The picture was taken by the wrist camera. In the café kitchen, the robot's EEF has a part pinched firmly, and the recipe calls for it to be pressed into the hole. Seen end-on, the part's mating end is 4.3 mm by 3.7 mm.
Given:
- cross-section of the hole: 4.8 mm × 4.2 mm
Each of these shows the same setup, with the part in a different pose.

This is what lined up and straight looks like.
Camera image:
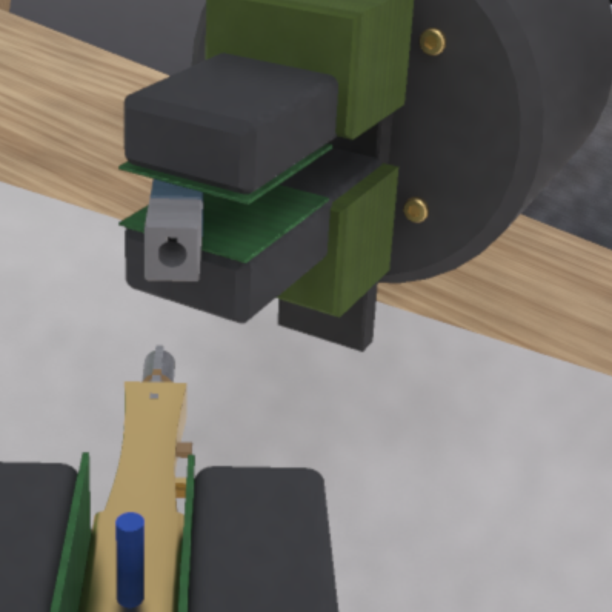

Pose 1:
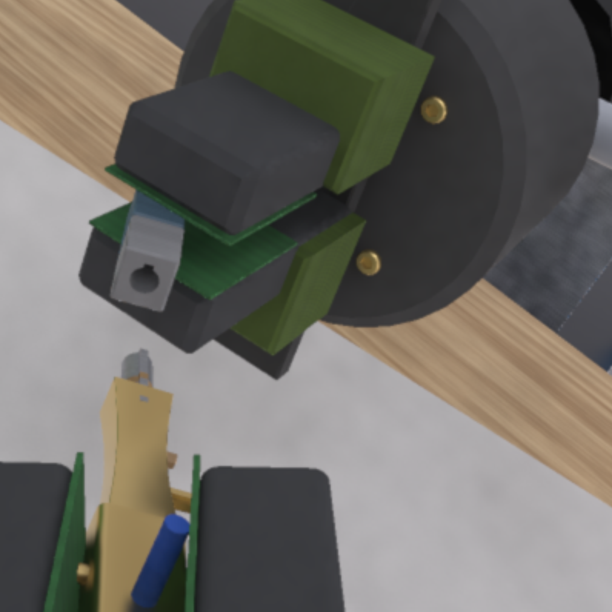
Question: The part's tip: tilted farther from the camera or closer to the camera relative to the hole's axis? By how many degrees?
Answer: 5° farther

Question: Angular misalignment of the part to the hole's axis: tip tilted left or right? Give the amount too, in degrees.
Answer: 4° left

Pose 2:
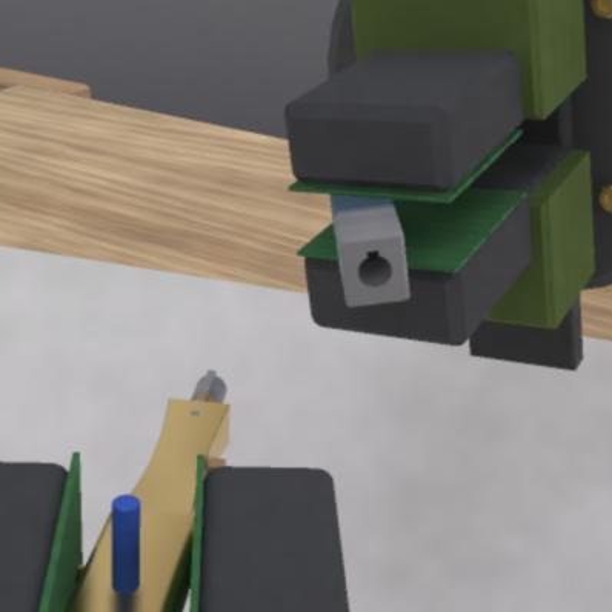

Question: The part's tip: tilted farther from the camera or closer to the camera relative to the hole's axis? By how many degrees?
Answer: 3° farther

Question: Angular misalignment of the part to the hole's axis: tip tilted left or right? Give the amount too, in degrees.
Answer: 8° right

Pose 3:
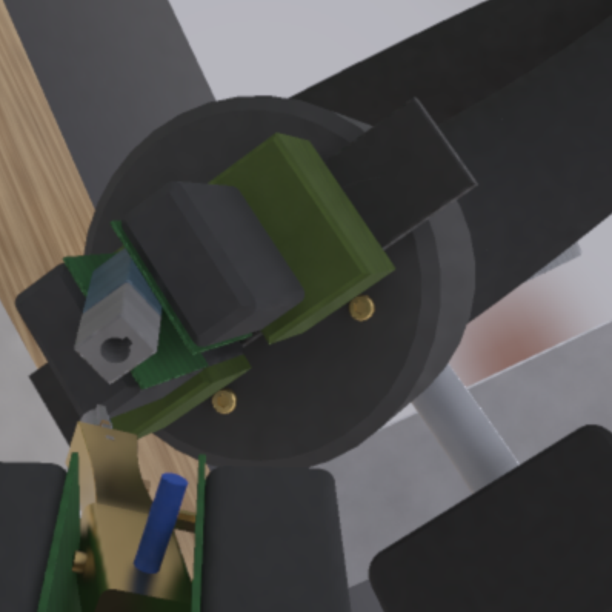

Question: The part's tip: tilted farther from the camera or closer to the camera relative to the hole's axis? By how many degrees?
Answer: 16° farther

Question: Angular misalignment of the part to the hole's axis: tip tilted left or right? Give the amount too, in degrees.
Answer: 9° left

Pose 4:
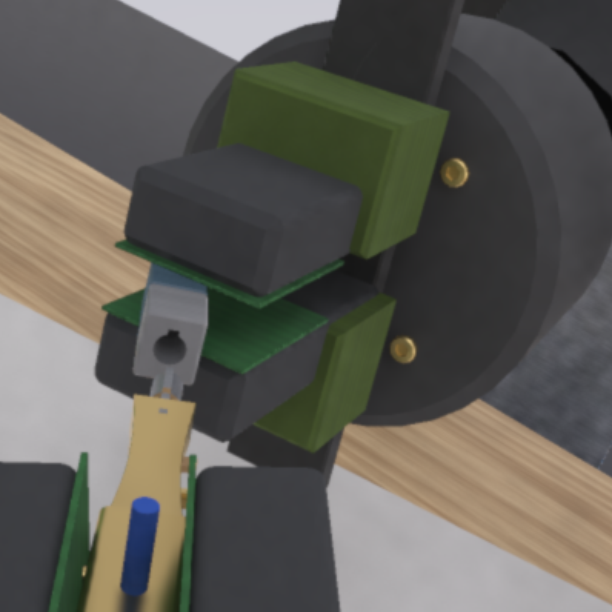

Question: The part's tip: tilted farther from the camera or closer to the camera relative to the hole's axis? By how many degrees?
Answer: 1° closer

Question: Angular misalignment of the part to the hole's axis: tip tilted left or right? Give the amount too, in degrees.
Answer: 3° right

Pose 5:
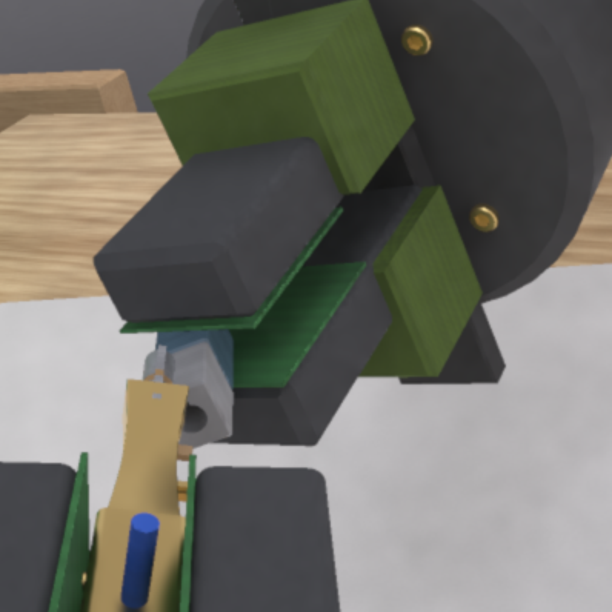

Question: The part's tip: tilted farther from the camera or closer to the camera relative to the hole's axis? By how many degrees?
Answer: 0°

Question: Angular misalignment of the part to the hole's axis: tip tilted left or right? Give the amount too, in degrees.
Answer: 0°

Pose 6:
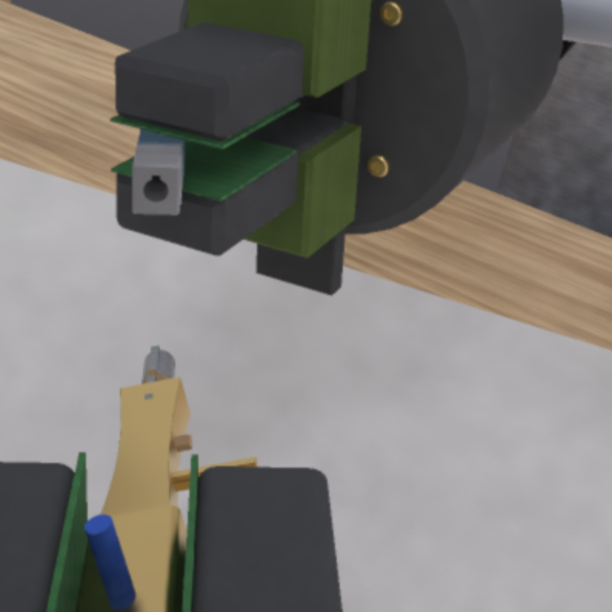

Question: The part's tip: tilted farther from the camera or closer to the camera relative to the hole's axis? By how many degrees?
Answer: 0°

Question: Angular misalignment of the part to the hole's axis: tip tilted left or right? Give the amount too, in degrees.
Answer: 0°

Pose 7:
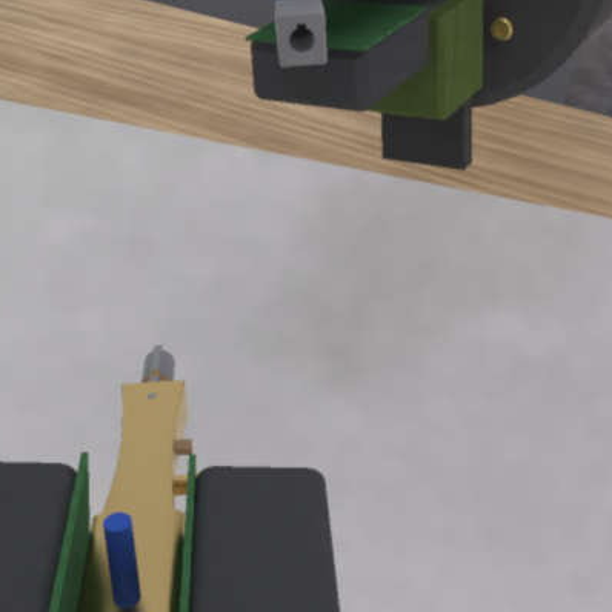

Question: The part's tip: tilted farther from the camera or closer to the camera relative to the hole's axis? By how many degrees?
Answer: 0°

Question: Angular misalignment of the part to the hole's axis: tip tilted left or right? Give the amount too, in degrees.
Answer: 0°
